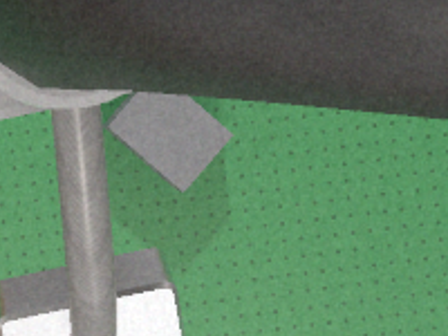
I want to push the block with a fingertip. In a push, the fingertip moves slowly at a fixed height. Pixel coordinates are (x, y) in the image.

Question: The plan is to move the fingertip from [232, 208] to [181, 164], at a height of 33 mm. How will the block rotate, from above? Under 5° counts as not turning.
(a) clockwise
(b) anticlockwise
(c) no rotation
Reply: a
